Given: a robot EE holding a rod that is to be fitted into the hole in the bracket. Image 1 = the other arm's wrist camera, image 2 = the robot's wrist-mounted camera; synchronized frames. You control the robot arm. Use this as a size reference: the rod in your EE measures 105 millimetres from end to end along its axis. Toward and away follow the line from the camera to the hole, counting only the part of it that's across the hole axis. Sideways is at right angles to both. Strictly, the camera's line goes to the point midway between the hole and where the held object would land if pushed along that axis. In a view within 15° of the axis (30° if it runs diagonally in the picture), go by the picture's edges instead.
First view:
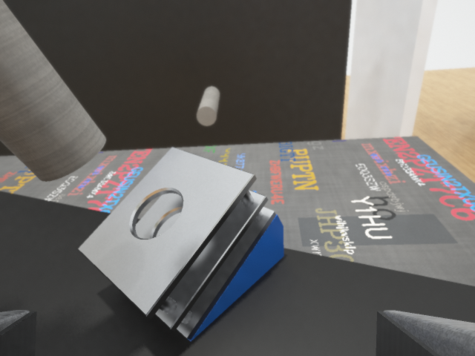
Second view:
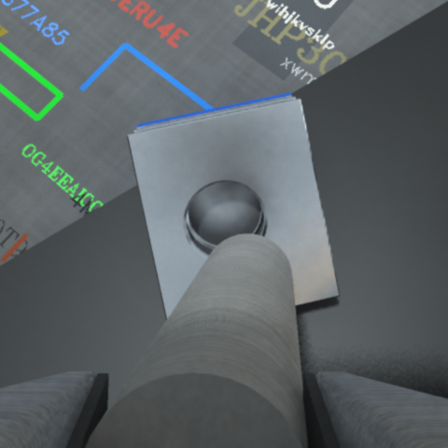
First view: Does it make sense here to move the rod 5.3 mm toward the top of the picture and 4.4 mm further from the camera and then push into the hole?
No. Swing the rod's rear end 7 degrees toward the bottom of the picture and 5 degrees nearer to the camera, pivoting on its tip. Then make that move, and push it straight in.
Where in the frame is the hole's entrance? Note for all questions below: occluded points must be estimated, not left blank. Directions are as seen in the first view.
(156, 212)
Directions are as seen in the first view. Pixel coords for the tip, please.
(72, 156)
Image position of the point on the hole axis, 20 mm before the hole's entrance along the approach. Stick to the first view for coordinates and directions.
(124, 181)
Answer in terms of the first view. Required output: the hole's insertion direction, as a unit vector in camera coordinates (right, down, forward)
[0.36, 0.61, 0.71]
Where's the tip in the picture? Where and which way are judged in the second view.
(247, 279)
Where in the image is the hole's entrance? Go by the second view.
(225, 221)
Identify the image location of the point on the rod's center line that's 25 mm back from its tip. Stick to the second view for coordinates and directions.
(241, 302)
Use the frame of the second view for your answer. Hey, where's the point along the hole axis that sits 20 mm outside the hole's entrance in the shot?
(226, 238)
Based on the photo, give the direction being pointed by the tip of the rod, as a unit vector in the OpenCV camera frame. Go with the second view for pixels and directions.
[0.01, 0.08, 1.00]
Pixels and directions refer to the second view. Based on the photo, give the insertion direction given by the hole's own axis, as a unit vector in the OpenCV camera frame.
[-0.08, -0.03, 1.00]
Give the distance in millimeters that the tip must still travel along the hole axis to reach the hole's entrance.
40.9 mm
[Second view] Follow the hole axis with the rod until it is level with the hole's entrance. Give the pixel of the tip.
(241, 238)
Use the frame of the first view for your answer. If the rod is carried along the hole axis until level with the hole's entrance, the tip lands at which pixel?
(151, 226)
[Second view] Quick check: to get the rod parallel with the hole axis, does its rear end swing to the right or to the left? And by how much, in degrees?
right, 5 degrees
